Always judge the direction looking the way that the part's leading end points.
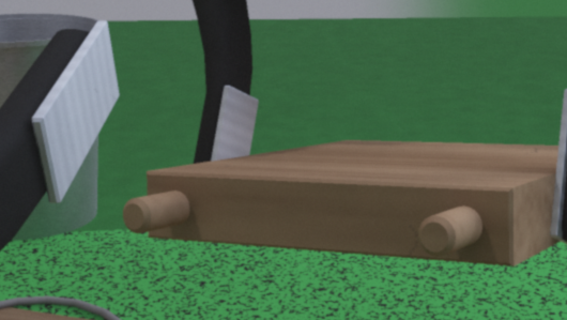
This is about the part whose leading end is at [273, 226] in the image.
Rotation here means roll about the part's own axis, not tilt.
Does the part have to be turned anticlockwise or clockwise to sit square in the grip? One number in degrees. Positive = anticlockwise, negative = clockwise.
0
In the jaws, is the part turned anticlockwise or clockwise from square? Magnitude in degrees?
0°
